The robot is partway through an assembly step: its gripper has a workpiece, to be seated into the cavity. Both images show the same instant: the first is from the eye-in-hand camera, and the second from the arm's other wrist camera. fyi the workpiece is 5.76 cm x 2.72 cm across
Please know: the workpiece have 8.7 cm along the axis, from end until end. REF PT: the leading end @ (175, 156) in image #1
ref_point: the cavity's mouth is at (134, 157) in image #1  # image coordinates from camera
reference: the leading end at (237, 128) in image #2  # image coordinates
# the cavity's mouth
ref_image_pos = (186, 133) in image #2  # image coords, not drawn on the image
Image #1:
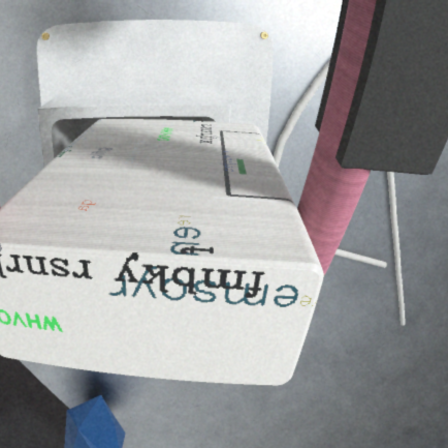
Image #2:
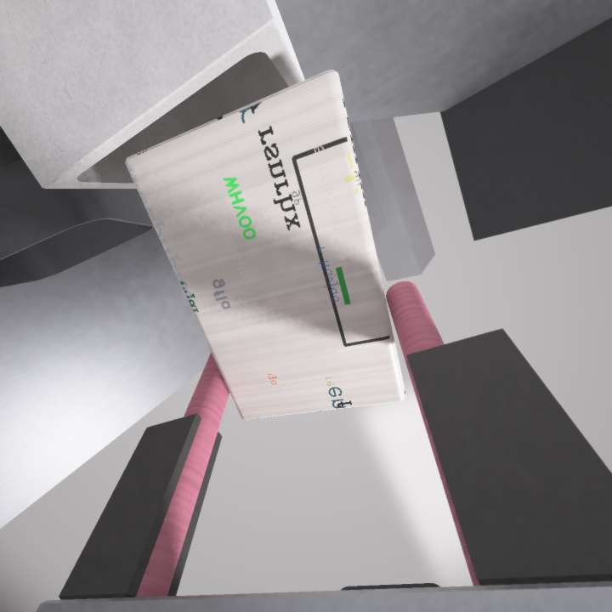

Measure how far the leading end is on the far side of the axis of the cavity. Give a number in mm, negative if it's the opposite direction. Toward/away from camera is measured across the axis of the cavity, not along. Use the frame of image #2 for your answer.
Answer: -7
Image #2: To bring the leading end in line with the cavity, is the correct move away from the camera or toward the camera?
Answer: Away
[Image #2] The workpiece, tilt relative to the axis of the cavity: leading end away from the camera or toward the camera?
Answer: Toward
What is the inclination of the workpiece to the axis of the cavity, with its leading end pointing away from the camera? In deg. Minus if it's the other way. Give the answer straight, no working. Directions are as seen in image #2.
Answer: -3
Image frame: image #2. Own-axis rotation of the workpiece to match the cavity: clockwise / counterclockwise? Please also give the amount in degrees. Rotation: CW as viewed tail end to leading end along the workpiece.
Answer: 0°
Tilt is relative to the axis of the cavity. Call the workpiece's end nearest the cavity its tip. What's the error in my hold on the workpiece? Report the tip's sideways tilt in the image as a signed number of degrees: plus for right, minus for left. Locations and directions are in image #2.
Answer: 7°
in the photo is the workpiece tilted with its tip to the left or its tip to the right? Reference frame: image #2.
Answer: right
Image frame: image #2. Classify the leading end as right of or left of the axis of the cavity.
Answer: Right
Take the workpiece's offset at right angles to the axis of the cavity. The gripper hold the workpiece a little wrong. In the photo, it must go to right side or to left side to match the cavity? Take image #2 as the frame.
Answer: Left side
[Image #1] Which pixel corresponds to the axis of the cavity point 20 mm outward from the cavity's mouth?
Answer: (132, 175)
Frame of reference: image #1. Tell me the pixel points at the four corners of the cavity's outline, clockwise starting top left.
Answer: (50, 120), (218, 116), (214, 194), (58, 196)
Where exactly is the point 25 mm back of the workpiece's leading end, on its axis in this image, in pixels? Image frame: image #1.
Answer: (169, 182)
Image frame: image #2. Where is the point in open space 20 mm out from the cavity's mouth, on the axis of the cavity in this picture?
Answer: (220, 201)
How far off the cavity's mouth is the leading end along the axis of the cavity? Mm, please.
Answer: 6 mm
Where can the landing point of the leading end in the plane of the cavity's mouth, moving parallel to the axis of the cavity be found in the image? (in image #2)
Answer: (226, 103)
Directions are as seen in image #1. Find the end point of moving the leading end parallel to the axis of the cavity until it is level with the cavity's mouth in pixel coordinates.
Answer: (174, 151)
